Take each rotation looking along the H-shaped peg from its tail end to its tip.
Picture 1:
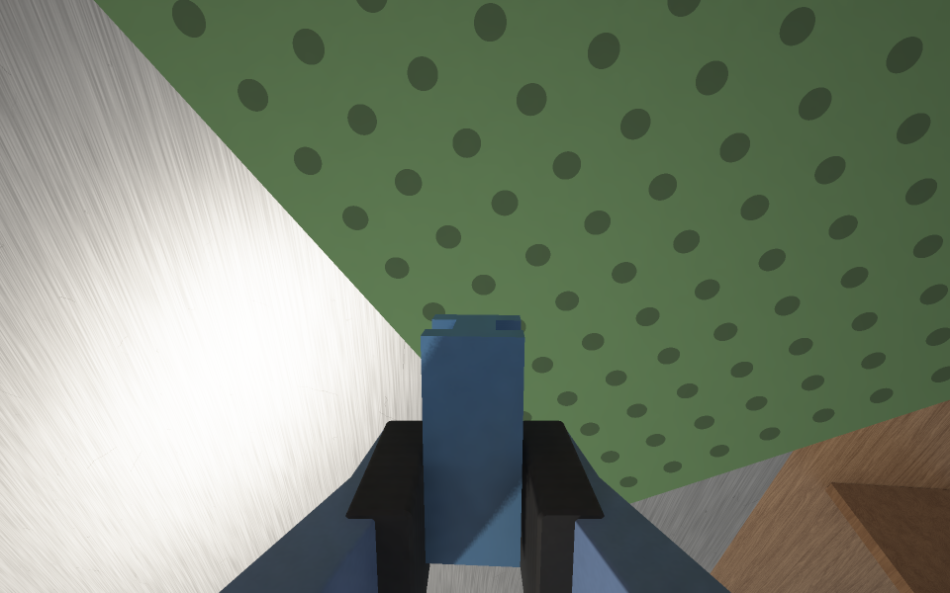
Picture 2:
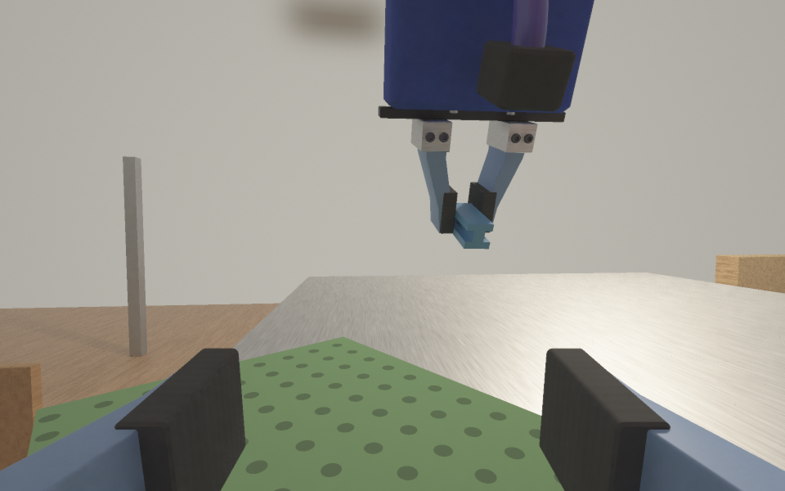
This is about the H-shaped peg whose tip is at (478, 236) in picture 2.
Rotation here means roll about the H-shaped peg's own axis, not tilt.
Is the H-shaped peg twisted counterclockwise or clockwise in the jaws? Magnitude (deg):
counterclockwise, 3°
